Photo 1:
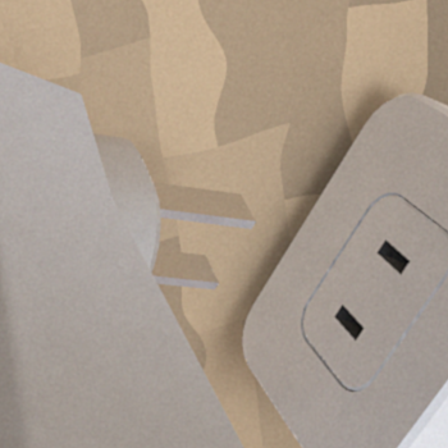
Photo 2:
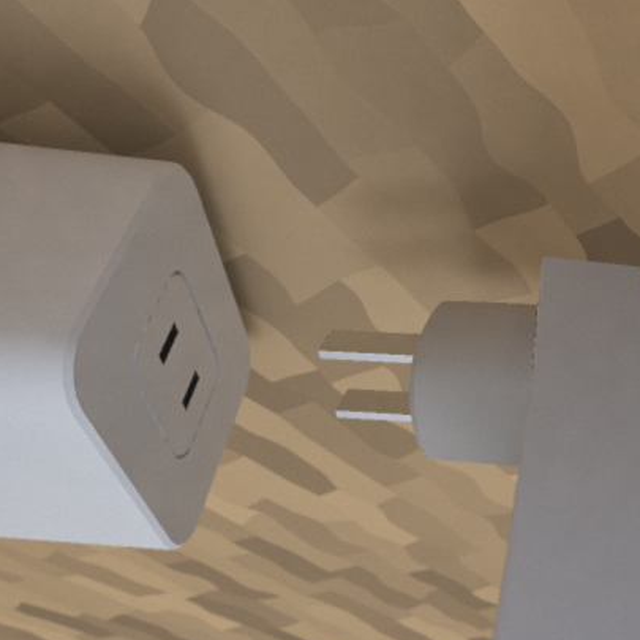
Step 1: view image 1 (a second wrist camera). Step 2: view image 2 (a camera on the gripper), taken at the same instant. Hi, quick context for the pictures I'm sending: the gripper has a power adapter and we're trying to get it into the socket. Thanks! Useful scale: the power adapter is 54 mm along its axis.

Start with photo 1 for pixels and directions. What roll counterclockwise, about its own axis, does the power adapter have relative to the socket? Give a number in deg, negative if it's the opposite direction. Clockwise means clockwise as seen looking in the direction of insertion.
-14.2
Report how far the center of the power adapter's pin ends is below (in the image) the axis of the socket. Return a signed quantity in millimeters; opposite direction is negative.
0
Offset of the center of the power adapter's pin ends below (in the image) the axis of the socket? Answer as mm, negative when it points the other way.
0
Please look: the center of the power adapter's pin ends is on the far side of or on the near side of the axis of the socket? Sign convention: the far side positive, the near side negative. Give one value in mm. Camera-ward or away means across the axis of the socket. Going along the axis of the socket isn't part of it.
+1
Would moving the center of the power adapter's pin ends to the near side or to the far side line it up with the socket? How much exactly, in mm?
Near side, 1 mm
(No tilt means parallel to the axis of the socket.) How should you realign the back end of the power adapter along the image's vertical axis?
Tilt it up
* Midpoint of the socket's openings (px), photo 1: [370, 290]
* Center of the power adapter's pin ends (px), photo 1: [229, 242]
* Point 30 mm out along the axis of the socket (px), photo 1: [210, 232]
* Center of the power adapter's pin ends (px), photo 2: [332, 374]
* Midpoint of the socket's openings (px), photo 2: [180, 367]
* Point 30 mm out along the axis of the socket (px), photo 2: [357, 384]
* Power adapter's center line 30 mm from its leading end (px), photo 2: [501, 383]
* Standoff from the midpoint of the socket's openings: 26 mm
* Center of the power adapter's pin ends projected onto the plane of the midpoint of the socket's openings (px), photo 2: [180, 359]
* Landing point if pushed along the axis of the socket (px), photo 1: [364, 291]
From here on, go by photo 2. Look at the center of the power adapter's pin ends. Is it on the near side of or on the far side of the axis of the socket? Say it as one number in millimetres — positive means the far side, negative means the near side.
0
